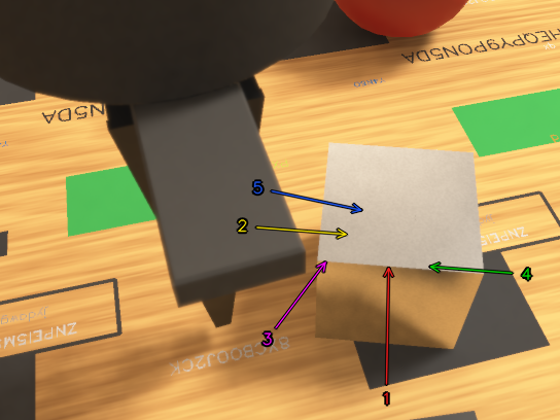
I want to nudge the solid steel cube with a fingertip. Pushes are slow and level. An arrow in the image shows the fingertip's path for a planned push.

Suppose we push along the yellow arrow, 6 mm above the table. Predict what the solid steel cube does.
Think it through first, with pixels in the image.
The push goes from [256, 227] to [345, 234].
In the image, it goes mostly right.
The center of mass is at [392, 247]. Projected to the push's height, it's at [386, 275].
The push's line passes above the center of mass.
Pushing right, above the center of mass, turns it clockwise.
Answer: It slides, and turns clockwise by about 15° (seen from above).
